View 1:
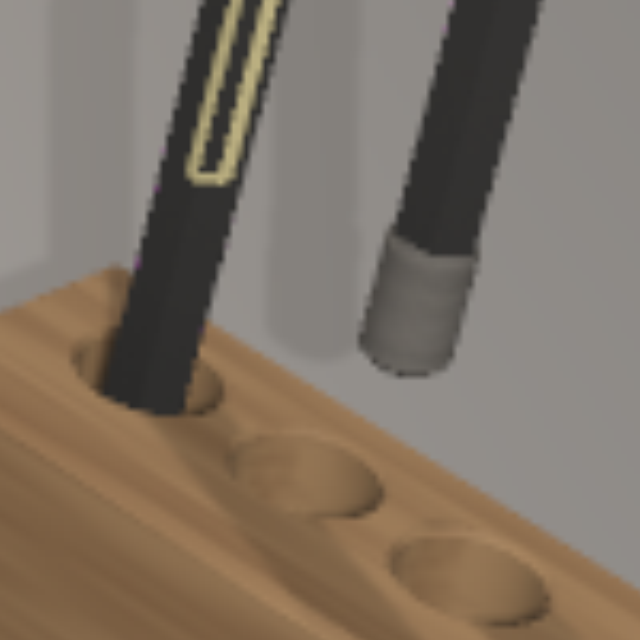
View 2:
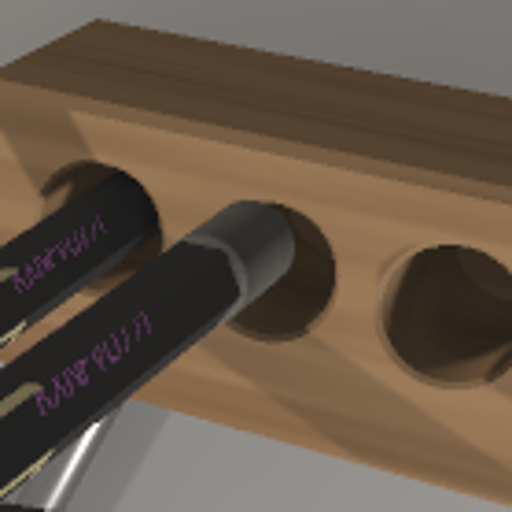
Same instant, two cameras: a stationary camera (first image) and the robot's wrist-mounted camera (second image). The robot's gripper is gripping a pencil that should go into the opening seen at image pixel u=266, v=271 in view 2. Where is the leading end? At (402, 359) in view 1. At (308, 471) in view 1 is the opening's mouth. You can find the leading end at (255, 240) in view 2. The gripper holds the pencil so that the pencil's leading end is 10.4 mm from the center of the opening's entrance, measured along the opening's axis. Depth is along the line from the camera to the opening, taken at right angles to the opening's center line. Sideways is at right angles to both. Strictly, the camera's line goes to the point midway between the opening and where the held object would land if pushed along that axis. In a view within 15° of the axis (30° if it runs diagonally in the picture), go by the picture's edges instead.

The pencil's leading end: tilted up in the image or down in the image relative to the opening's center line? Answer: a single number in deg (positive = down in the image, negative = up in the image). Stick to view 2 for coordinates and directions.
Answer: 0.3
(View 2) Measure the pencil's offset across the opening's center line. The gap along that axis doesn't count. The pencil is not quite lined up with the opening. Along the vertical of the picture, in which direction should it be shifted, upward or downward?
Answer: Downward
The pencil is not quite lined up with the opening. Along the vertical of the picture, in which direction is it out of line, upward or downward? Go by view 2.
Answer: Upward
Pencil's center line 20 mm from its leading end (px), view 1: (455, 161)
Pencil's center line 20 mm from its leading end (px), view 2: (162, 311)
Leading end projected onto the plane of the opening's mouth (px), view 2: (296, 207)
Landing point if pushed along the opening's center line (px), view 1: (374, 459)
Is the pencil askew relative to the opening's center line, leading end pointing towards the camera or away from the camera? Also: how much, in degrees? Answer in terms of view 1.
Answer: 0.7° towards
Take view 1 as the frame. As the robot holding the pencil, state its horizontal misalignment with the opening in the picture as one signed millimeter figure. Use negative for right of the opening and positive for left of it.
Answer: -5.1 mm
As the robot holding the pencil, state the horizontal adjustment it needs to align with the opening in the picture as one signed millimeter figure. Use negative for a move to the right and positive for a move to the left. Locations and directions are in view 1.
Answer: +5.1 mm
